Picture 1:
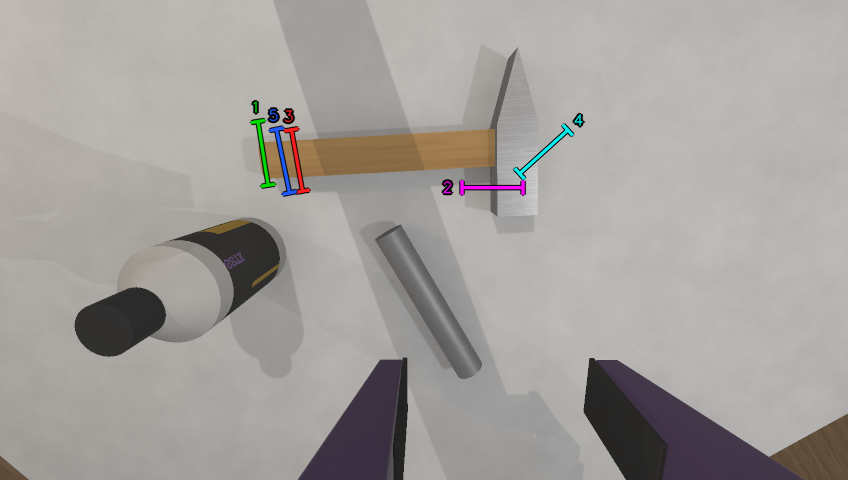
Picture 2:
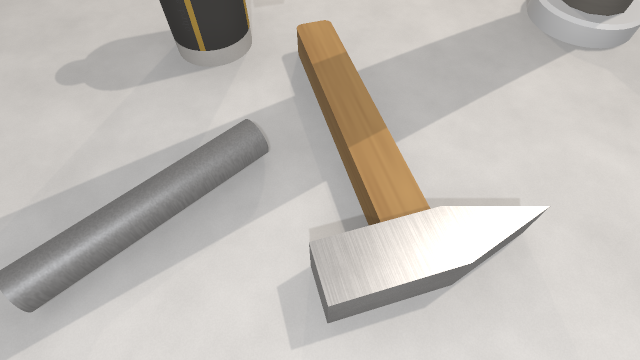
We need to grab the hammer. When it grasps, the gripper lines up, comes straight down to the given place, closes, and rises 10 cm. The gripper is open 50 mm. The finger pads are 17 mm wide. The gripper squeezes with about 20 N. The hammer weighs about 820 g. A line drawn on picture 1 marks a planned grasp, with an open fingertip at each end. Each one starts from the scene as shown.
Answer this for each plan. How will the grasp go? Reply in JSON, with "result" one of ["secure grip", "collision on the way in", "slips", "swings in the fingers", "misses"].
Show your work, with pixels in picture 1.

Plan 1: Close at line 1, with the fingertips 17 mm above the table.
Open fingertips: (257, 121) and (268, 185)
Way in: clear.
The fingers overlap it by 7 mm from their tips.
Width at the pads: 27 mm
Once gripped, the pads press on it head-on.
Weight: about 820 g
Center of mass: (500, 152), 188 mm horizontally from the middle of where it's gripped
That's more twist than the pads can resist.
Answer: {"result": "swings in the fingers"}

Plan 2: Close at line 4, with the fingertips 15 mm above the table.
Open fingertips: (519, 173) and (567, 130)
Way in: a finger hits the hammer at (531, 182).
Answer: {"result": "collision on the way in"}
